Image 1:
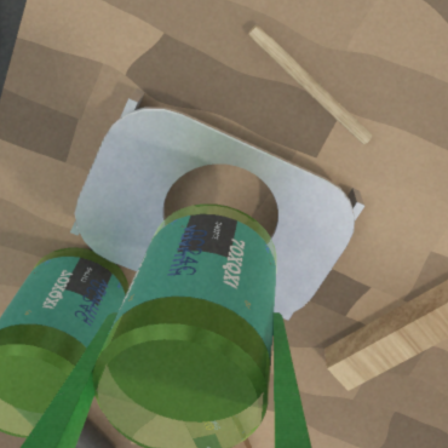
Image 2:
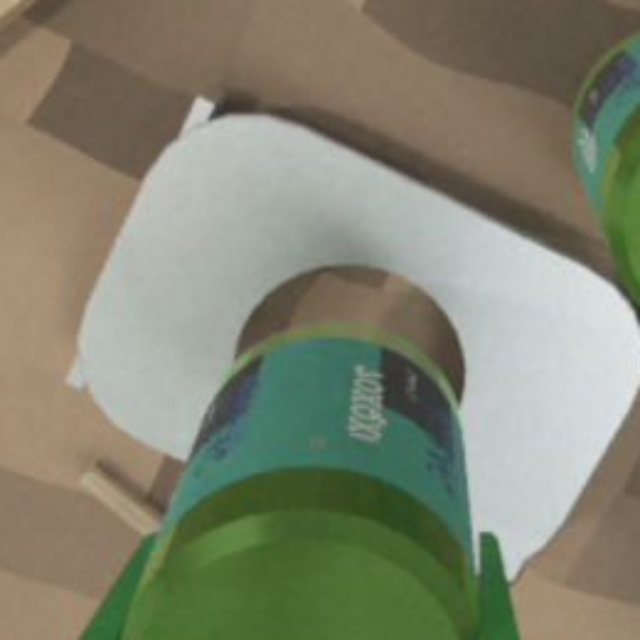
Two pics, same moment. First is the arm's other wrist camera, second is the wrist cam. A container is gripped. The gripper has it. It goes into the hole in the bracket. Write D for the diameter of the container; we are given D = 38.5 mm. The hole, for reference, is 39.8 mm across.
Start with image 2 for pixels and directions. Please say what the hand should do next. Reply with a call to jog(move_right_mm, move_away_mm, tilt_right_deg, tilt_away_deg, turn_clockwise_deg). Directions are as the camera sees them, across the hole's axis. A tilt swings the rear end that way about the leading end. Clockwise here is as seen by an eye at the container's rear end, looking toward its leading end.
jog(0.1, 0.6, -3, 1, 0)
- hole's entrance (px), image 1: [220, 215]
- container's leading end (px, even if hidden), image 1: [214, 254]
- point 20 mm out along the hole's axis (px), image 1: [214, 253]
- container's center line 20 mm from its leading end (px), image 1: [202, 303]
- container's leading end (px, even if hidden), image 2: [335, 433]
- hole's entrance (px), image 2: [349, 374]
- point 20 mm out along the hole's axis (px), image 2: [334, 439]
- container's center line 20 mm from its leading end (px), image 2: [323, 517]
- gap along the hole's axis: 19.5 mm
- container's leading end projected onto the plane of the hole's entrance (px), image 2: [349, 370]
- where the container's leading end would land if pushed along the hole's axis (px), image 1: [220, 217]

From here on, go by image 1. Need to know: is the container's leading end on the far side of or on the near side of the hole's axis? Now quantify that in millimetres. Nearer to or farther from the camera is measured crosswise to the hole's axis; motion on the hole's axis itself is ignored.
0.6 mm to the far side

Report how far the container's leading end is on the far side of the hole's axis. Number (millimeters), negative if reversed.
0.6
